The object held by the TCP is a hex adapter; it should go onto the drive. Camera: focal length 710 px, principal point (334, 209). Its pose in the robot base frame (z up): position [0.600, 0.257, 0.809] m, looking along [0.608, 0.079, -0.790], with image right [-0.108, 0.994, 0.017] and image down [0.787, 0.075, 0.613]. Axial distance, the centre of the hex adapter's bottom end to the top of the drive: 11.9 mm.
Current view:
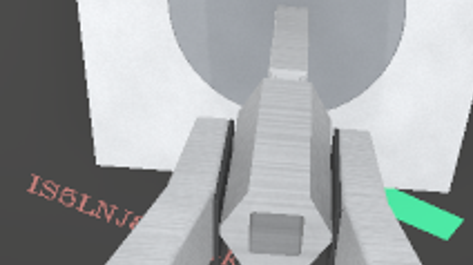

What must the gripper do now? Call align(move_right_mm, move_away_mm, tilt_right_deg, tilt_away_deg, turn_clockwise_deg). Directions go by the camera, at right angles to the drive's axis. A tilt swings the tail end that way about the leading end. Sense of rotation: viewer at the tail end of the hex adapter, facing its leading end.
align(0.0, 0.0, 0, 0, 0)

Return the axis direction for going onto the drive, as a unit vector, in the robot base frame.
[0.00, 0.00, -1.00]

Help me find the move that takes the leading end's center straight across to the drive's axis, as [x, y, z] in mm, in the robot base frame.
[0.0, 0.0, 0.0]

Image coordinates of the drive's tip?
(286, 90)

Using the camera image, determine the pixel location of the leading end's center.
(285, 115)

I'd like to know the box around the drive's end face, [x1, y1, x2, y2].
[270, 75, 303, 106]

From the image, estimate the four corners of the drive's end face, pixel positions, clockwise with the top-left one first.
(271, 75), (303, 78), (301, 106), (270, 103)

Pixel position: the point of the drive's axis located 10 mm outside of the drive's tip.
(285, 111)

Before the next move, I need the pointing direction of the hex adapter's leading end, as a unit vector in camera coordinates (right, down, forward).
[-0.02, -0.61, 0.79]

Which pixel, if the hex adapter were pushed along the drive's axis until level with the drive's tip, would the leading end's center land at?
(286, 90)

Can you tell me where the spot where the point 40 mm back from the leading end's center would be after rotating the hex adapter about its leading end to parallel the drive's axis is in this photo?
(276, 223)

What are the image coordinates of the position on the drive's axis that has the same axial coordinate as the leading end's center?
(285, 115)
